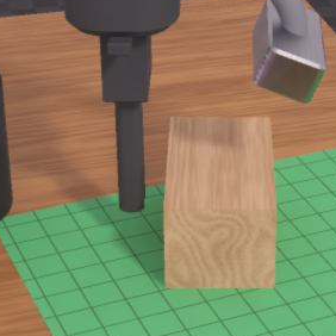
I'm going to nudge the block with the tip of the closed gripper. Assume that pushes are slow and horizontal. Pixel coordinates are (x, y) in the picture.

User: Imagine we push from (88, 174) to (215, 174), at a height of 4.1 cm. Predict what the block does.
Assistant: It slides along with almost no turn.

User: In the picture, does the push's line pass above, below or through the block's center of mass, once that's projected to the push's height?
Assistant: Through it

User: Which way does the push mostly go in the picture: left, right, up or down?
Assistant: right
